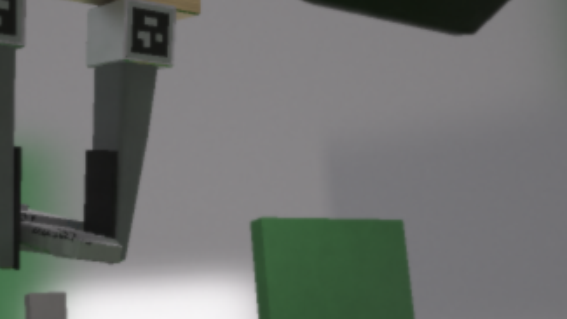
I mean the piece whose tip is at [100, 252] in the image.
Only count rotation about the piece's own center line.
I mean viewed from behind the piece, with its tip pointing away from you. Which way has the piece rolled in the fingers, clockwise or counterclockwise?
counterclockwise

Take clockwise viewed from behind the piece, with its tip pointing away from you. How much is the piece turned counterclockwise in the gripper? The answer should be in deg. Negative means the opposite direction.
+8.8

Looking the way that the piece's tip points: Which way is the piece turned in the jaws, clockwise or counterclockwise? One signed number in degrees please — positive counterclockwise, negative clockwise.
+8.8

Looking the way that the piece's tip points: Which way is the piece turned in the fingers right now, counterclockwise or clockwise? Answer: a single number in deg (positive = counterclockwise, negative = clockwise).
+8.8

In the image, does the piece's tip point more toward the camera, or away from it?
toward
